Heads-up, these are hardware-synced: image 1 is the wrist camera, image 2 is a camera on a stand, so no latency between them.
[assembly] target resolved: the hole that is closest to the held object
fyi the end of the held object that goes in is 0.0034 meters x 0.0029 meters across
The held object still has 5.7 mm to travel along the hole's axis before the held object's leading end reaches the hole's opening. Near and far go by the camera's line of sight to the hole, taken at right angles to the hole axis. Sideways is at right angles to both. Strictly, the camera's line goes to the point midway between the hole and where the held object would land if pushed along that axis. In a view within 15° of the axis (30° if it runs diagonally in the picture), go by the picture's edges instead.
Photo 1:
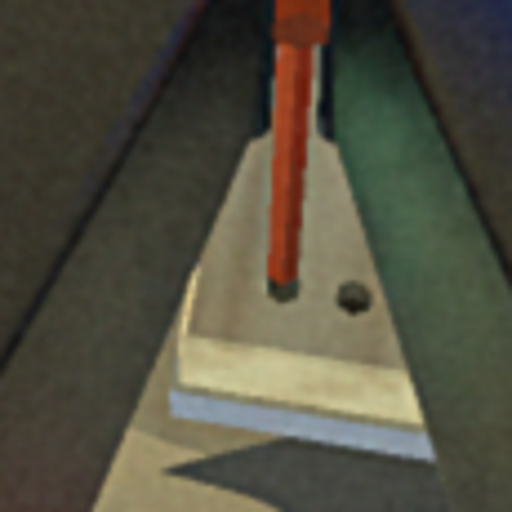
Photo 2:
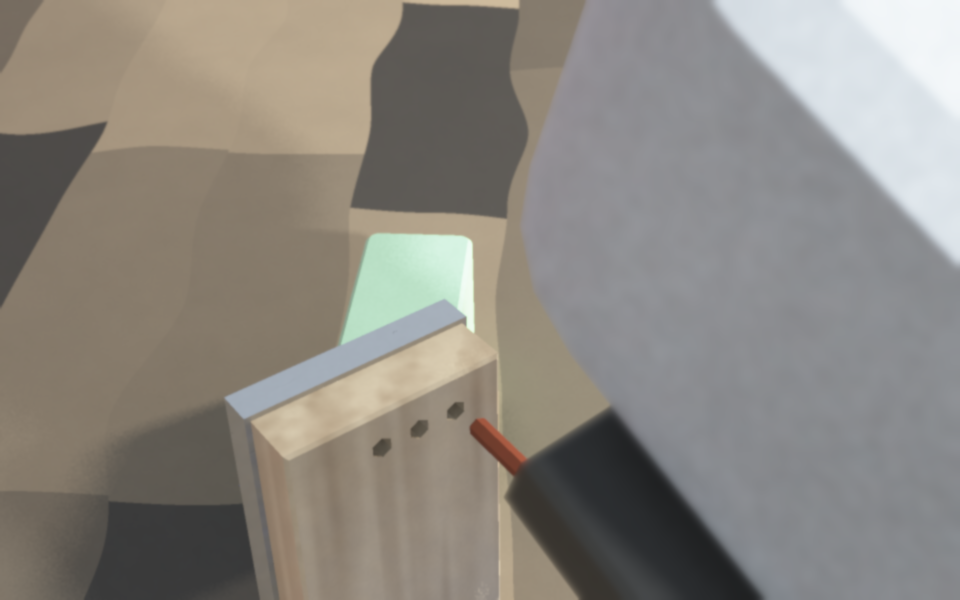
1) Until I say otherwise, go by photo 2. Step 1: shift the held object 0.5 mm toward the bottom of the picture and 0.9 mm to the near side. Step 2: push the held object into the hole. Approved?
Not yet. That move goes the wrong way. Tilt the held object's tail end 3° to the near side, pivoting on its leading end. Roll it 6° clockwise, as seen from its tail end. Move the held object 0.5 mm toward the bottom of the picture and 0.9 mm to the far side. Then slide it straight in.
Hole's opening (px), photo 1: [282, 286]
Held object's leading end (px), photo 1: [283, 269]
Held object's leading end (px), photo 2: [476, 425]
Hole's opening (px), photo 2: [455, 410]
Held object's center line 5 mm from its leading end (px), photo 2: [495, 443]
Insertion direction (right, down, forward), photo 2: [-0.60, -0.47, 0.65]
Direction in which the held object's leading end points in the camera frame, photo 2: [-0.60, -0.52, 0.61]
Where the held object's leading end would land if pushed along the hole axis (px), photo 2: [455, 406]
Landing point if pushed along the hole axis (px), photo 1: [281, 296]
